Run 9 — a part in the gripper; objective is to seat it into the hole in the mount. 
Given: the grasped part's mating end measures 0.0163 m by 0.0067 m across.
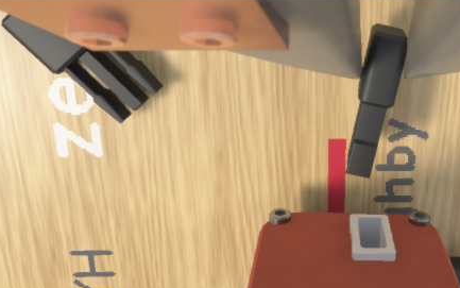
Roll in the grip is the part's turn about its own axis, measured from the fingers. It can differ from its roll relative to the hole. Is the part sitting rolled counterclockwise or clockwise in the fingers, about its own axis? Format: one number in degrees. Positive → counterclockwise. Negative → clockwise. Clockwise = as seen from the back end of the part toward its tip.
+0.3

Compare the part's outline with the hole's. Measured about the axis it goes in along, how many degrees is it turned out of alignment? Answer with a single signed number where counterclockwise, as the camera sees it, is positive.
-4.6 degrees

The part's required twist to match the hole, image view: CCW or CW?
CCW

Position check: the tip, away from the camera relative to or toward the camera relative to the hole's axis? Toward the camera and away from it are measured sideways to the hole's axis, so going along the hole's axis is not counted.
Away

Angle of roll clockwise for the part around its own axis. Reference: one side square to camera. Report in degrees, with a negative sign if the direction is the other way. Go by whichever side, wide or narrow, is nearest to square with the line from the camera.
-4.2

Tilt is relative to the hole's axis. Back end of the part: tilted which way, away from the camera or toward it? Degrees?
Away from the camera, 2.3°

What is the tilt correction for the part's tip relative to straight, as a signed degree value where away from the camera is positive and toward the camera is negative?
+2.3°

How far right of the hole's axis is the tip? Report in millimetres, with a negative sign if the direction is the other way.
-5.2

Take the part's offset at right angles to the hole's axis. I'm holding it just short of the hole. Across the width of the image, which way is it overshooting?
To the left.

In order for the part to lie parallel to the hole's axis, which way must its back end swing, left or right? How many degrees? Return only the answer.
Left, 9.2°

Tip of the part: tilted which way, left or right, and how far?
9.2° to the left
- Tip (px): (358, 166)
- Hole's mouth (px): (371, 231)
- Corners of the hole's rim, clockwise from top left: (357, 217), (381, 217), (387, 248), (360, 248)
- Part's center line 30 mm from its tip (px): (382, 65)
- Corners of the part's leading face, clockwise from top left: (347, 154), (369, 159), (369, 178), (345, 173)
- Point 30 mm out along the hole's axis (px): (378, 134)
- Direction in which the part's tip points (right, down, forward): [-0.22, 0.94, 0.26]
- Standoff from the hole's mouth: 18.0 mm
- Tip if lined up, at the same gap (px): (375, 174)
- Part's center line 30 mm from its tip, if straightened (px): (364, 64)
